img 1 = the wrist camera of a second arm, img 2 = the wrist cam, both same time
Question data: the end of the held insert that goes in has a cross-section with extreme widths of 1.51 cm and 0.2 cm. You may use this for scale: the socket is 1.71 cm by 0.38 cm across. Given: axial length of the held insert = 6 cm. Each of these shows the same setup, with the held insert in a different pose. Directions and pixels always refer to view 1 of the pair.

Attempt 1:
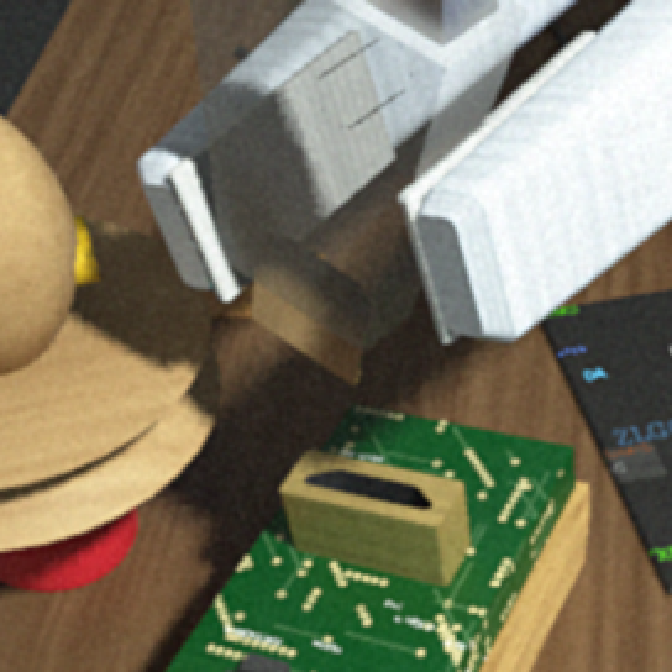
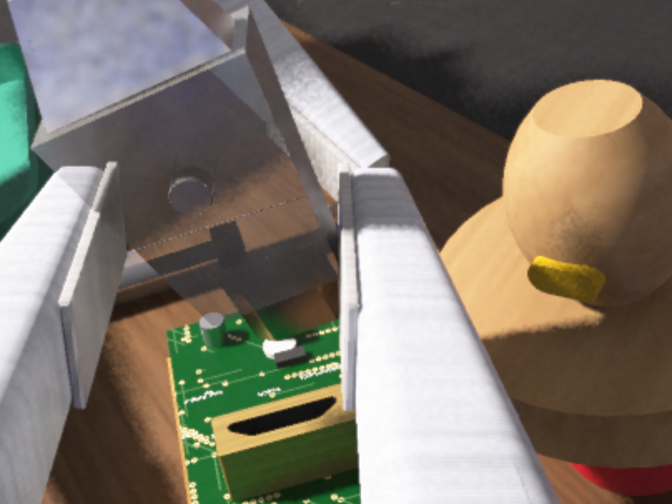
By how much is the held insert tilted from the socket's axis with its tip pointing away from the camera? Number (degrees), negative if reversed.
+10
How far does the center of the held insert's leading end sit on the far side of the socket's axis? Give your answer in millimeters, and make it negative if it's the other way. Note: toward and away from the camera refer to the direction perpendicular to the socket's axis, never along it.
+5
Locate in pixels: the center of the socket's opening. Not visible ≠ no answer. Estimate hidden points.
(370, 487)
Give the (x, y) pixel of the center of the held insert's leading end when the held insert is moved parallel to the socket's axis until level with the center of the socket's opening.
(334, 466)
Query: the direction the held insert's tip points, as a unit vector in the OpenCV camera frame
[-0.14, 0.53, 0.84]

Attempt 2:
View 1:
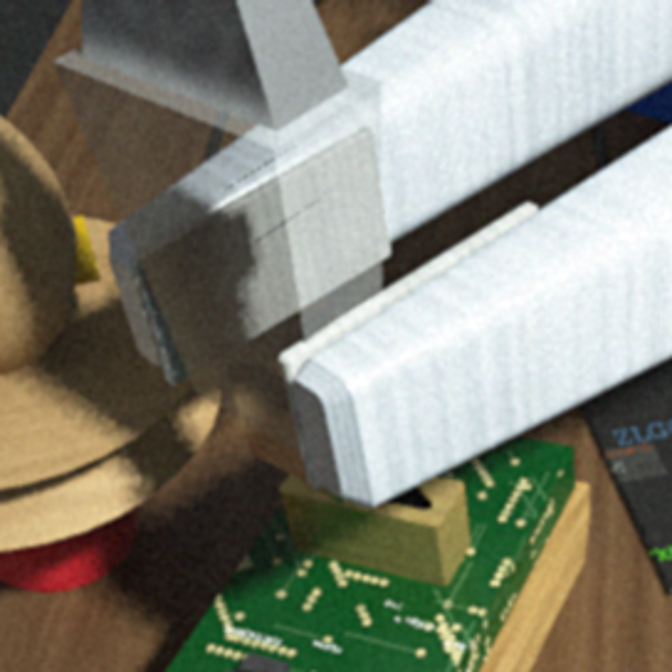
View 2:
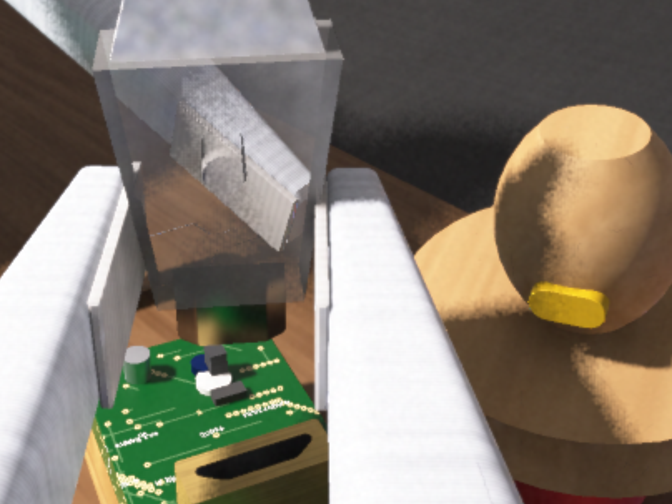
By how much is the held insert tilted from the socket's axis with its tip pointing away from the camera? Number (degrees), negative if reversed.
0
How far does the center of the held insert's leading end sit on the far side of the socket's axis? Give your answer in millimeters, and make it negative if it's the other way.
-9
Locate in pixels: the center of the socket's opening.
(370, 487)
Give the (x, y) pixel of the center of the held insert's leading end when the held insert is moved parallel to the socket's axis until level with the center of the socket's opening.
(320, 549)
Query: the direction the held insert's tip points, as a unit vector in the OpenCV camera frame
[0.12, 0.64, 0.76]

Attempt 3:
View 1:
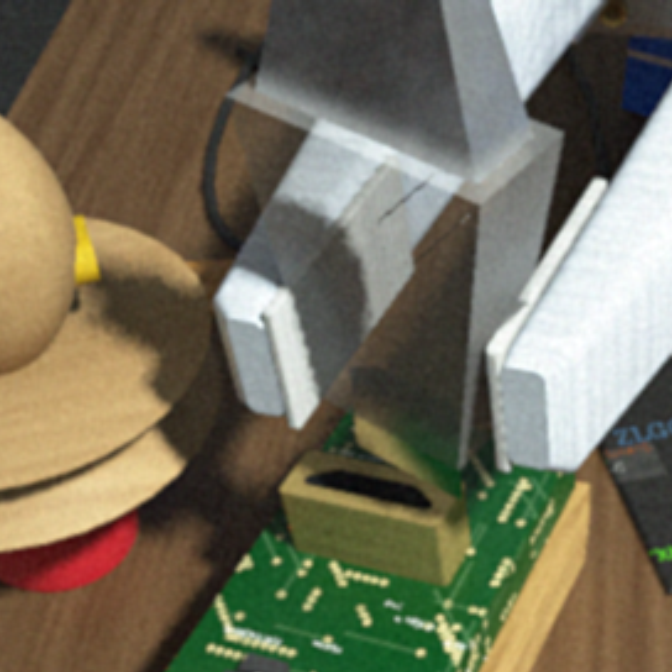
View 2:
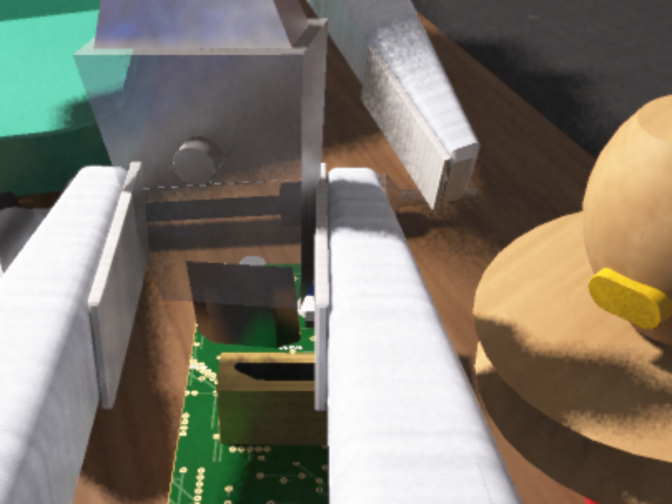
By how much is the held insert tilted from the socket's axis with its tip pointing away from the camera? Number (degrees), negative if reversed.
+6
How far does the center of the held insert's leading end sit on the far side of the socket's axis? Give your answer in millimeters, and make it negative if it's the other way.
-4
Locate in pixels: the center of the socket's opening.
(370, 487)
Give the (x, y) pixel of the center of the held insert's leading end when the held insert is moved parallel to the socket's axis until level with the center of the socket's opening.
(418, 499)
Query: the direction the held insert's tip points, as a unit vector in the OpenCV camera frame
[0.06, 0.57, 0.82]

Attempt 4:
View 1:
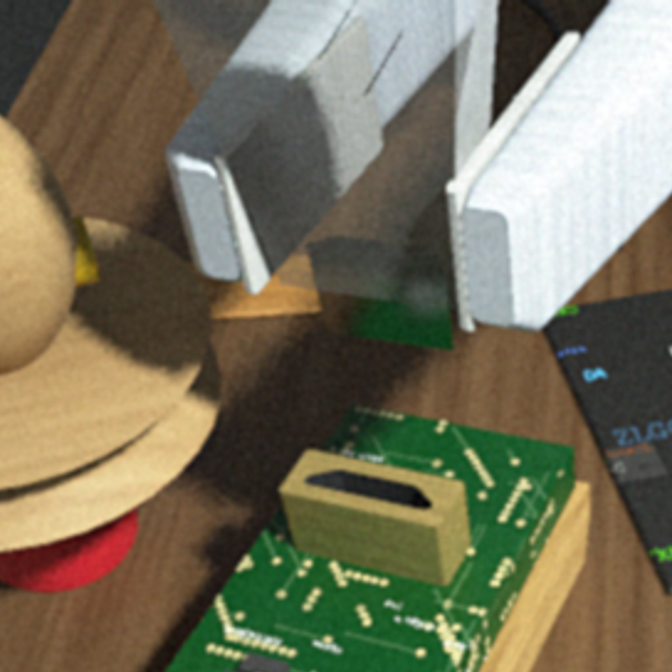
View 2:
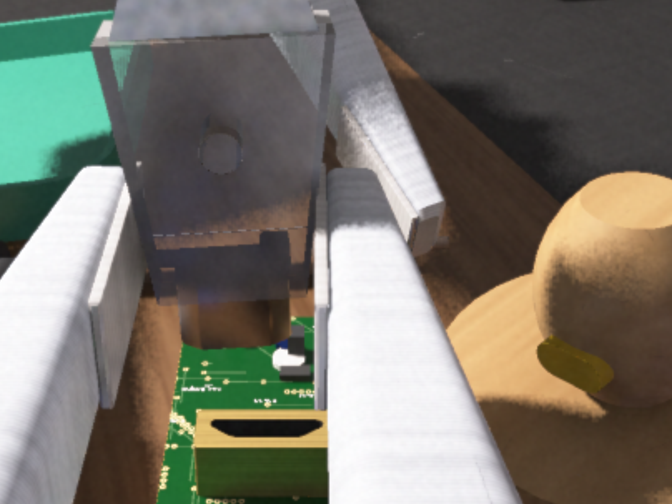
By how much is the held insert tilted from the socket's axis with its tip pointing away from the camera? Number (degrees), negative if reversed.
+7
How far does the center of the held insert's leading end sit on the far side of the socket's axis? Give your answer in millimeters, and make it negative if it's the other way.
+2
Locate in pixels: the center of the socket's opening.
(370, 487)
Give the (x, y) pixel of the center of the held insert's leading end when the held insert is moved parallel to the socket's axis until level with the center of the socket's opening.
(413, 468)
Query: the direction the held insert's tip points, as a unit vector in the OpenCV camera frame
[0.14, 0.55, 0.83]

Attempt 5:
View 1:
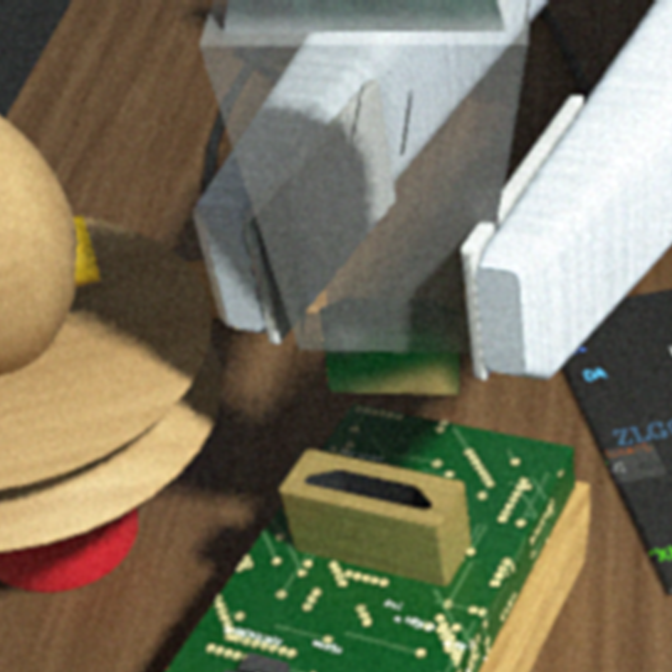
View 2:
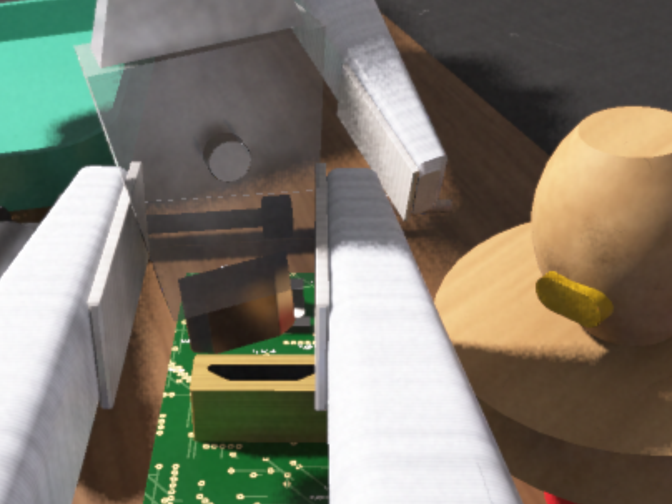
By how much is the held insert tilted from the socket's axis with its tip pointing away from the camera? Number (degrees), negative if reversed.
+5
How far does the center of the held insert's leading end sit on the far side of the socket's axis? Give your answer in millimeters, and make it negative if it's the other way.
+4
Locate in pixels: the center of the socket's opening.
(370, 487)
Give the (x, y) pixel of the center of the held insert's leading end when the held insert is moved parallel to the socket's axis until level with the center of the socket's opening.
(406, 457)
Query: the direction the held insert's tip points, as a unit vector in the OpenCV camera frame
[0.06, 0.58, 0.81]

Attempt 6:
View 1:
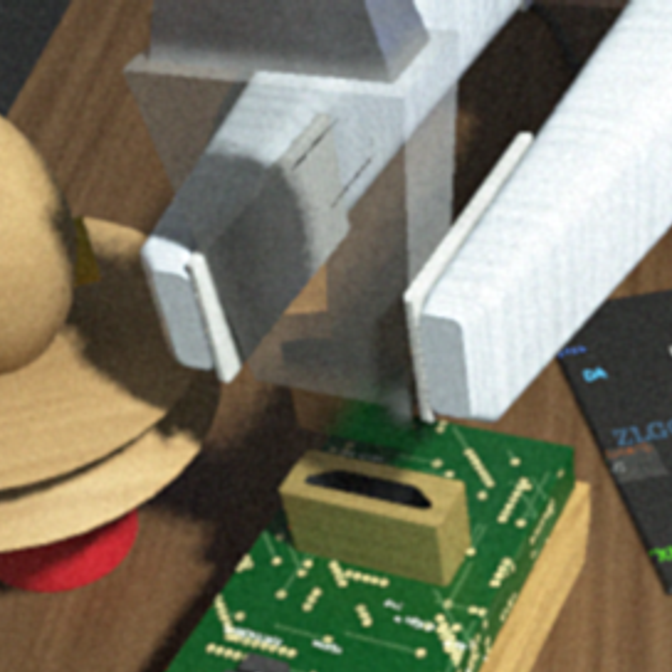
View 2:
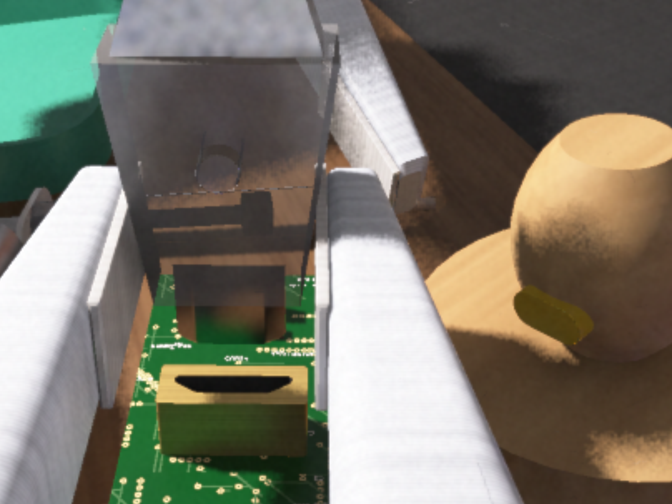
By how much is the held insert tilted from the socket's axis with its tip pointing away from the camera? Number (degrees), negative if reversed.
0
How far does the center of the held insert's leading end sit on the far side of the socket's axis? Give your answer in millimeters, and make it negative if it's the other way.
0
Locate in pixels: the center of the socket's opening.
(370, 487)
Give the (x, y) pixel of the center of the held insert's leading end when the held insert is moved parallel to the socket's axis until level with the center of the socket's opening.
(370, 487)
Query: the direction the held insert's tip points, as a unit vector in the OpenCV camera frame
[0.13, 0.64, 0.76]
